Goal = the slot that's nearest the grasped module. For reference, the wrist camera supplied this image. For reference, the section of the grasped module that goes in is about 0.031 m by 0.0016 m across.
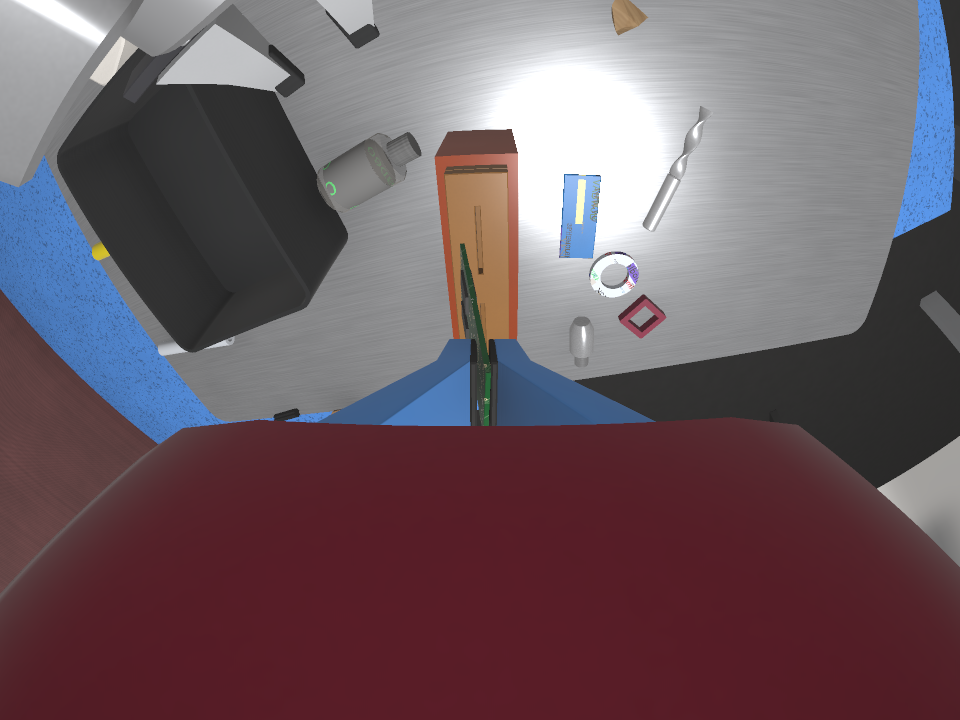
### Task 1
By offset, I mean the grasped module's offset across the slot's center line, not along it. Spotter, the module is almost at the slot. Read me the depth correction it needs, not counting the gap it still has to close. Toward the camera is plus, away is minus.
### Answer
+5.4 mm
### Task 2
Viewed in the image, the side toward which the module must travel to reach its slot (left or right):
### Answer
Right
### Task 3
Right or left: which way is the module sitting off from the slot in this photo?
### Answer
left
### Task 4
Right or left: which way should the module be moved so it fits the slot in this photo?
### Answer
right
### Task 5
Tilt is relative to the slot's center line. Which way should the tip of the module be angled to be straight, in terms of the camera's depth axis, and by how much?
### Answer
Away from the camera, 6°
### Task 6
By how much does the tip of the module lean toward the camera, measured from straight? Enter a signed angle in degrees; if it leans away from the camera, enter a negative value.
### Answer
6°
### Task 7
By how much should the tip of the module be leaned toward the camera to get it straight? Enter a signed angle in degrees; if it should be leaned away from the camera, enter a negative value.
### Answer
-6°
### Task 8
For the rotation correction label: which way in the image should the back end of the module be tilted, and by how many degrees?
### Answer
Left, 10°
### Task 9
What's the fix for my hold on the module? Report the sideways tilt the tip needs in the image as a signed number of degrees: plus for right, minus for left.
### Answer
10°
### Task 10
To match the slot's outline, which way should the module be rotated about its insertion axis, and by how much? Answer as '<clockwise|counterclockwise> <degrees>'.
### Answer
counterclockwise 3
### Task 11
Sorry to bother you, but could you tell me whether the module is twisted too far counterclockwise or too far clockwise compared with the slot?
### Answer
Clockwise
